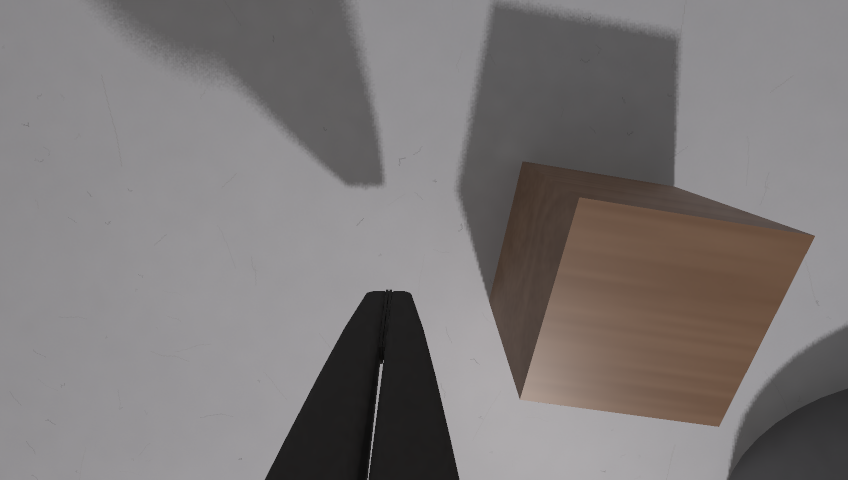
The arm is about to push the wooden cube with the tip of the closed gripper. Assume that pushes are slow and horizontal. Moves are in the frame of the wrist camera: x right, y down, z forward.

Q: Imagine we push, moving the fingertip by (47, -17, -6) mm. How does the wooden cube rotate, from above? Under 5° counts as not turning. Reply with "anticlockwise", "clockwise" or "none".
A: clockwise

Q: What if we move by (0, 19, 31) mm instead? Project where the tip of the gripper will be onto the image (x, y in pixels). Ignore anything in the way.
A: (396, 338)

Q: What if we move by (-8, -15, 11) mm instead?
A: (366, 243)
